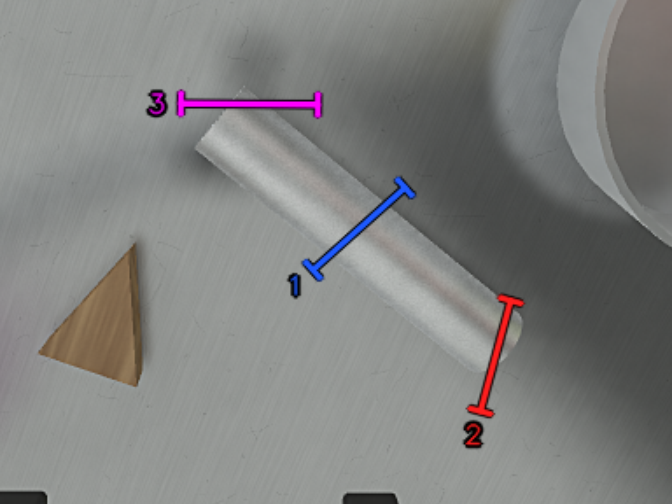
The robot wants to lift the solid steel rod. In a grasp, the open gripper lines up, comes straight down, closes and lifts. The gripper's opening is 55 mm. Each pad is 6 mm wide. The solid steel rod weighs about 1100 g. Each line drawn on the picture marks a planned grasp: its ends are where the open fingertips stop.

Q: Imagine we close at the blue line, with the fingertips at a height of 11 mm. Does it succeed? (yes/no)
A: yes
